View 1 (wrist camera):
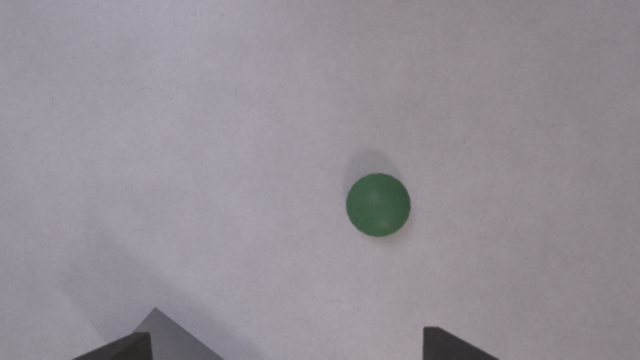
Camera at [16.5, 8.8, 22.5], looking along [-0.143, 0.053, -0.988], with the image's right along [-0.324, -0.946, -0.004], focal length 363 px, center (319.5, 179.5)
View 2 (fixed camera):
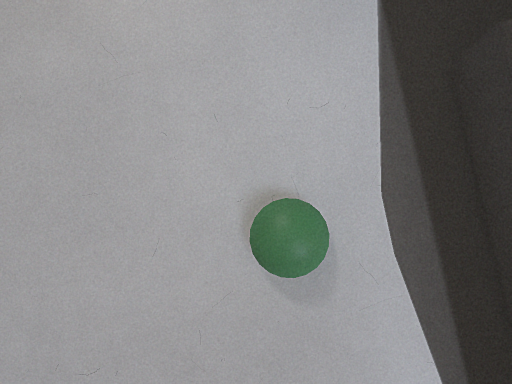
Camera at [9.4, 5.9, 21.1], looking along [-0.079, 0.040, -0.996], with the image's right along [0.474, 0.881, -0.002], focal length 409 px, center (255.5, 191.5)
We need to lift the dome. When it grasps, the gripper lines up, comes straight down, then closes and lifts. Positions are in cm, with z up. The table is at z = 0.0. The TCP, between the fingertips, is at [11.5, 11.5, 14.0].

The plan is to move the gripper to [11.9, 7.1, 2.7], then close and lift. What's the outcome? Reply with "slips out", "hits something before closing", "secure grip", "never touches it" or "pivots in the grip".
never touches it
